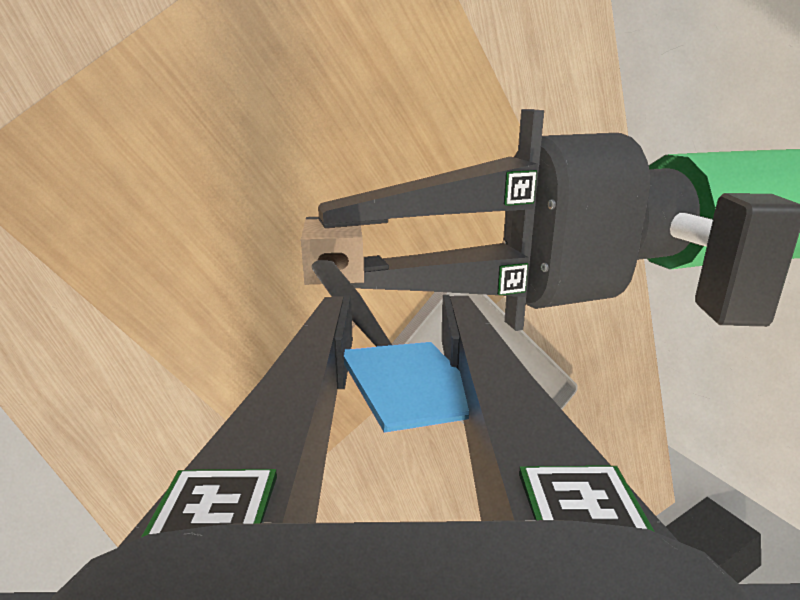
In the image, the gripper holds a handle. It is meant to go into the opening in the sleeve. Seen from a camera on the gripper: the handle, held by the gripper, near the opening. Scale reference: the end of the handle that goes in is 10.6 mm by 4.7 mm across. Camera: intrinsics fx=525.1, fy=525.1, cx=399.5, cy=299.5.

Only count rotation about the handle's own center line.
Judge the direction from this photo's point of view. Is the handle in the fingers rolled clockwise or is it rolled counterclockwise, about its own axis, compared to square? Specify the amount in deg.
clockwise, 6°
